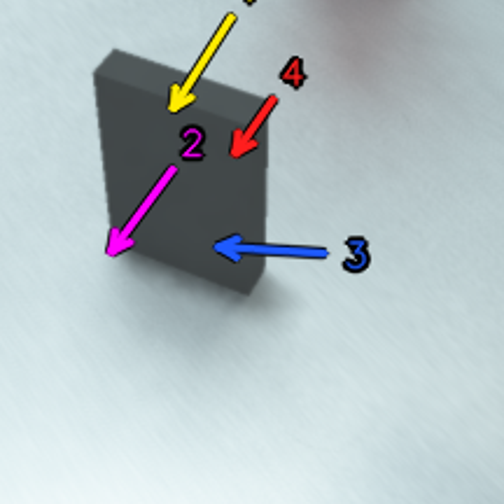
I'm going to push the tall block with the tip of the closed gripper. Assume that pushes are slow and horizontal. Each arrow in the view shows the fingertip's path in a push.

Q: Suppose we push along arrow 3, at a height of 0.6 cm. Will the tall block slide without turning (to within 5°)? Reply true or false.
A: false
